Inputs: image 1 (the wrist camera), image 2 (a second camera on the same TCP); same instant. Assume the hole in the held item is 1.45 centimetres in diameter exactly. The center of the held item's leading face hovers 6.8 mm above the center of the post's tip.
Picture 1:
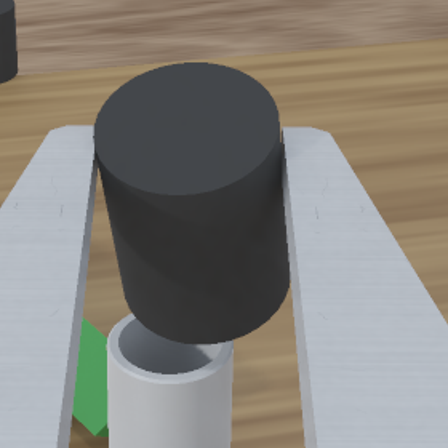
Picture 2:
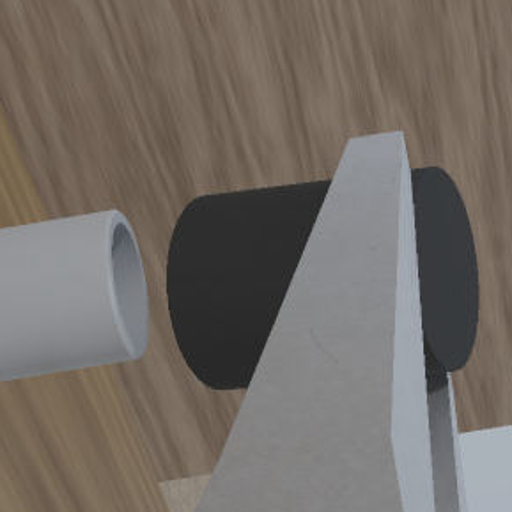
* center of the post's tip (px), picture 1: x=170, y=341
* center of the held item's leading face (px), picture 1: x=206, y=277
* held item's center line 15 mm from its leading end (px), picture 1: x=194, y=184
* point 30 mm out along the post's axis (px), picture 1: x=170, y=101
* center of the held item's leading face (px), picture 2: x=212, y=292
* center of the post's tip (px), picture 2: x=129, y=283
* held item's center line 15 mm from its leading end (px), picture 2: x=358, y=277
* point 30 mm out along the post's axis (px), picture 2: x=447, y=230
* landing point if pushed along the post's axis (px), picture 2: x=143, y=304
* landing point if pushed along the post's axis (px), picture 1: x=206, y=327

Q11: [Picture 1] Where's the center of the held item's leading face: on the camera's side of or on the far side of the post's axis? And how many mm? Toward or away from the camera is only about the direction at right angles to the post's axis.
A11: 2.5 mm to the far side

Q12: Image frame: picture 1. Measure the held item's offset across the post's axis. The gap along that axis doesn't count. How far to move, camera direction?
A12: 2.5 mm toward the camera.

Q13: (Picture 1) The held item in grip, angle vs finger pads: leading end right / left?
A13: right

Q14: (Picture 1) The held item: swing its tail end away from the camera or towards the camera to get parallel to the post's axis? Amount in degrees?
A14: 15.9° away

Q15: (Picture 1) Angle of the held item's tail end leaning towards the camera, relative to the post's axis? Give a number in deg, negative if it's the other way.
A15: +15.9

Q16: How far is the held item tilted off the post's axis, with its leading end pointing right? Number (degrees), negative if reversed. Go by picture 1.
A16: +5.8

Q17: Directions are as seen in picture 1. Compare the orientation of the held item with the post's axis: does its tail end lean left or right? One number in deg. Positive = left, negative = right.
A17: +5.8

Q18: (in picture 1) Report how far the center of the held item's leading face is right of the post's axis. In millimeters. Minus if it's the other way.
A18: +4.0

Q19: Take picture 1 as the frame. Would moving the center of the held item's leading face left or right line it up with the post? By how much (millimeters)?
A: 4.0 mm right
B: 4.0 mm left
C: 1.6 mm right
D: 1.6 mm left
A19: B

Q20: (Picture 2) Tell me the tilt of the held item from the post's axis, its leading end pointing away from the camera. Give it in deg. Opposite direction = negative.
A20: +16.7

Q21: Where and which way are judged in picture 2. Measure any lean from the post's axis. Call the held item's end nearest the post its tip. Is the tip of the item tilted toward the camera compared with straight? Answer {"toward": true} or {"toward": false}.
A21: {"toward": false}
